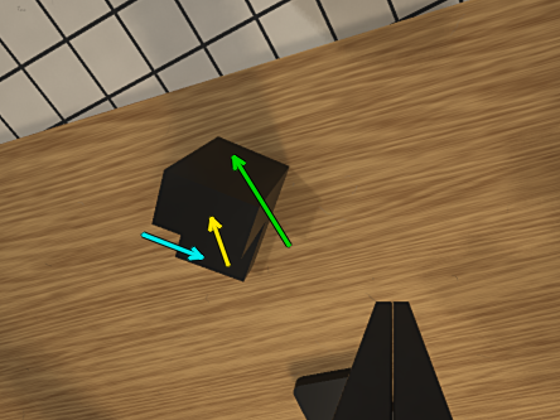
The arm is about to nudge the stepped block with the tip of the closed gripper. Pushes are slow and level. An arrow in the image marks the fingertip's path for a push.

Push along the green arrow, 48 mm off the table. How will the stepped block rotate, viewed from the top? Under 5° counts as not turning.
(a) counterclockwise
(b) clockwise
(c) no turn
a
